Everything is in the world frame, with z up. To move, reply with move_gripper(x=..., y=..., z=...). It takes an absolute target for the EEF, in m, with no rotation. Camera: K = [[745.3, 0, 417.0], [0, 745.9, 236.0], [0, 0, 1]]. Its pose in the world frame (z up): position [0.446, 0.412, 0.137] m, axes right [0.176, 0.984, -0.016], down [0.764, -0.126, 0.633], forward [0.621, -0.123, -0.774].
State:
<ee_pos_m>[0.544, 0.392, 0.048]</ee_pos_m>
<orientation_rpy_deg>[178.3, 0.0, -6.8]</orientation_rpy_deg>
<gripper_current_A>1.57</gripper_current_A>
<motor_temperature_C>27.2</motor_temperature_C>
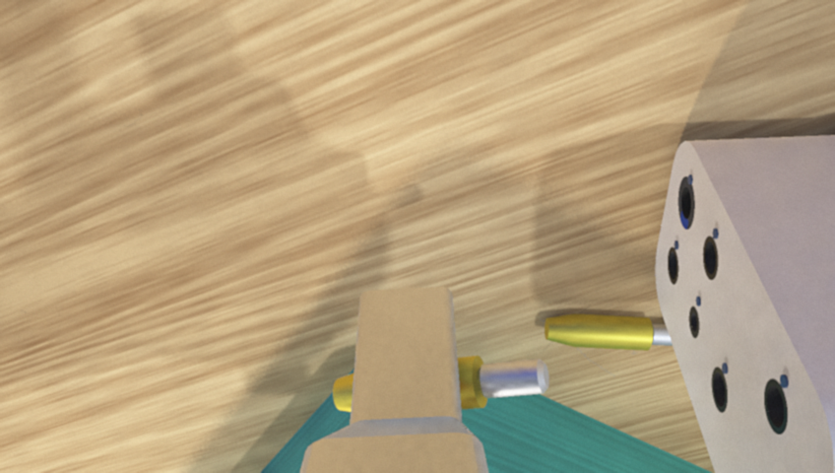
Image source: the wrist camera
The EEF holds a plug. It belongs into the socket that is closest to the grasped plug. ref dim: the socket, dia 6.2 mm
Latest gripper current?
1.57 A
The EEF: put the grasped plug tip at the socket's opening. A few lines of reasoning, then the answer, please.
Now at [0.544, 0.392, 0.048]
Move by [0.005, 0.034, 0.006]
x: 0.544 + 0.005 = 0.549
y: 0.392 + 0.034 = 0.426
z: 0.048 + 0.006 = 0.054
Answer: move_gripper(x=0.549, y=0.426, z=0.054)
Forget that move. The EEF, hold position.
move_gripper(x=0.544, y=0.392, z=0.048)
